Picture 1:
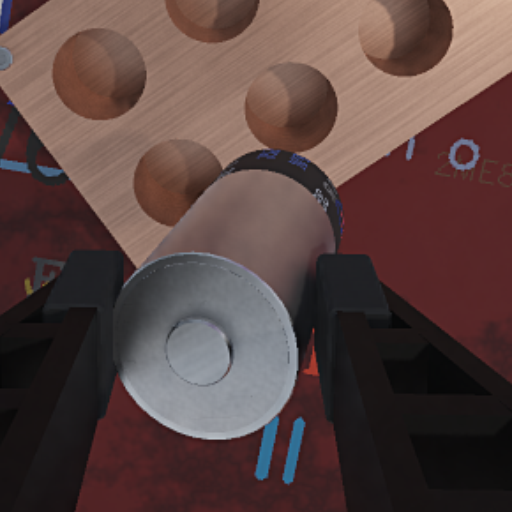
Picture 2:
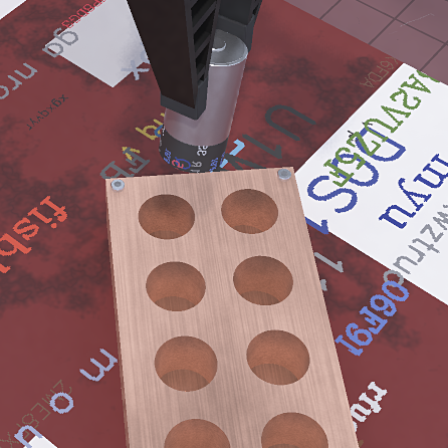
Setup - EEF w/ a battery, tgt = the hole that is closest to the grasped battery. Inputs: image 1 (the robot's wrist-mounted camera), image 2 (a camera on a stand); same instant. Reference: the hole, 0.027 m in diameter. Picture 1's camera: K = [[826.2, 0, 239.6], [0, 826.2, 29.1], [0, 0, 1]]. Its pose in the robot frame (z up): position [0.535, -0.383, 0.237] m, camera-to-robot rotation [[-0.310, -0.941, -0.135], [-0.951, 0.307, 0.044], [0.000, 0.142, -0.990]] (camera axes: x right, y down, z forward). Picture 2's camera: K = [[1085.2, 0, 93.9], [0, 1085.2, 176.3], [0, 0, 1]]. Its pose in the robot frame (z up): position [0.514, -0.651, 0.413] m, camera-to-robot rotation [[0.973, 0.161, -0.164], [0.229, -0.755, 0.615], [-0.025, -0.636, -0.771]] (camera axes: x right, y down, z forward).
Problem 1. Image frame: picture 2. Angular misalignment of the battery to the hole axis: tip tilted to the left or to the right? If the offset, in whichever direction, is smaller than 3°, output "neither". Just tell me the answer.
left
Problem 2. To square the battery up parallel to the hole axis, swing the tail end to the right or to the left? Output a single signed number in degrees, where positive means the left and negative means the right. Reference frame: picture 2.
6
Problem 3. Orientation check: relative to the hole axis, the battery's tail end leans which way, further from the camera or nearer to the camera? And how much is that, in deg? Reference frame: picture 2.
12° further
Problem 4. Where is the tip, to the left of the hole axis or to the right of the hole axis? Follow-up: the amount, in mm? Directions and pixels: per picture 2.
2.9 mm right
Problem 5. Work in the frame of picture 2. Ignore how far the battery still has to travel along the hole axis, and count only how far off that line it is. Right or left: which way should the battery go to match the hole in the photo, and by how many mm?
Left, 2.9 mm
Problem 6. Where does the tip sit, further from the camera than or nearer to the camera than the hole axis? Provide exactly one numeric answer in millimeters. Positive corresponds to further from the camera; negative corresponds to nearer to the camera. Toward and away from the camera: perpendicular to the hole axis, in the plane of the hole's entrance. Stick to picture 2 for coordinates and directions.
7.5
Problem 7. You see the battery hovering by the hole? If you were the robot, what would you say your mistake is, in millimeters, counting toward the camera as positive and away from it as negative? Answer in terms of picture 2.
-7.5 mm
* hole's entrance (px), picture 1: (291, 108)
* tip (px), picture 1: (275, 215)
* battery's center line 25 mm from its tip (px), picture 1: (244, 269)
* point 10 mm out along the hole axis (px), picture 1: (293, 116)
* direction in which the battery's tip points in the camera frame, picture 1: [0.24, -0.13, 0.96]
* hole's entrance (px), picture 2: (175, 286)
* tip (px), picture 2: (191, 153)
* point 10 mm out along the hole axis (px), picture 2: (176, 273)
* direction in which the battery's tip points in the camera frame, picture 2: [-0.10, 0.77, 0.63]
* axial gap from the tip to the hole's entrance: 83.3 mm
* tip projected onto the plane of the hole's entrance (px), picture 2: (183, 272)
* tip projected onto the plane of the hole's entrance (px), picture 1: (263, 110)
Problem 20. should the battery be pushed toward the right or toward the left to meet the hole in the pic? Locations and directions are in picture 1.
toward the right
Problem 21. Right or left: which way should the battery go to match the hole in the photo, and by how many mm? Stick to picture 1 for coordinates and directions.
Right, 8.0 mm
